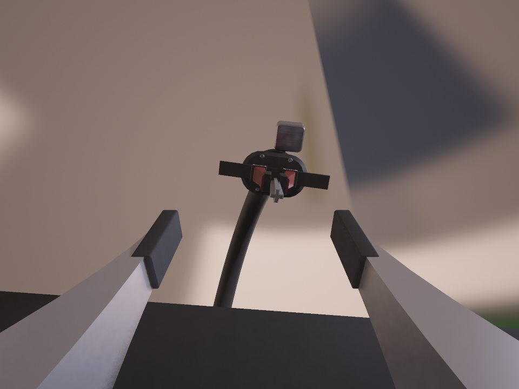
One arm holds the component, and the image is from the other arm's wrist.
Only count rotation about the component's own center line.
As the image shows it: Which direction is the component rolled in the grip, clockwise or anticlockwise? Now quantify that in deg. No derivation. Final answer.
0.0°
